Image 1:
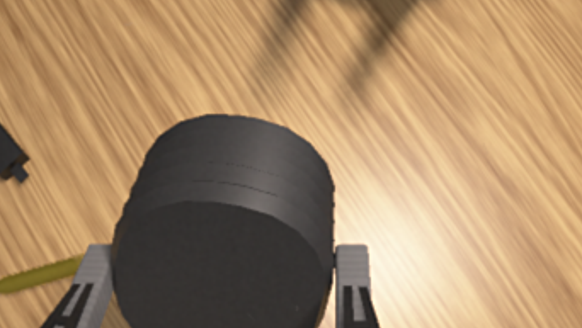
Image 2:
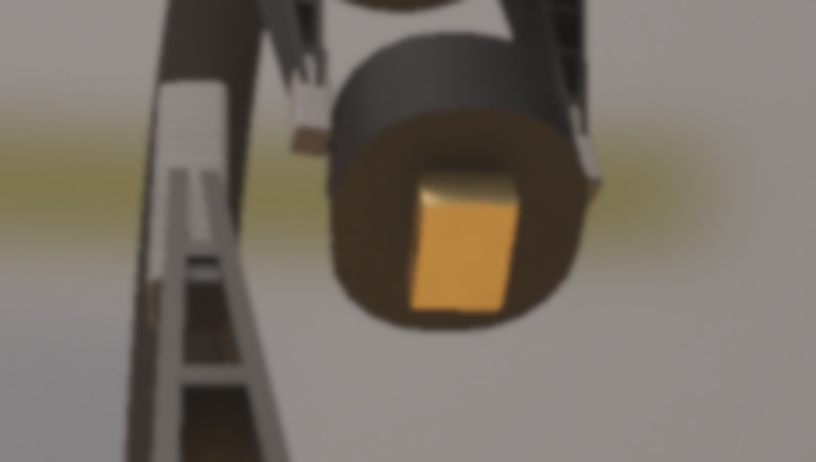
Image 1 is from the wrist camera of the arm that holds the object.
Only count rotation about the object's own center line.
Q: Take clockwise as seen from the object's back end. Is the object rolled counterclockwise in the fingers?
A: No
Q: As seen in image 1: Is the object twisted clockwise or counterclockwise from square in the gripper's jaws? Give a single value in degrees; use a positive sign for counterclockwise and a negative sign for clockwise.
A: -11.7
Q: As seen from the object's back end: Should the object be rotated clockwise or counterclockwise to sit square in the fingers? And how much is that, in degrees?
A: Counterclockwise, 11.7 degrees
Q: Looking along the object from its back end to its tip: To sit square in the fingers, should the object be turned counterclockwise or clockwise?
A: Counterclockwise
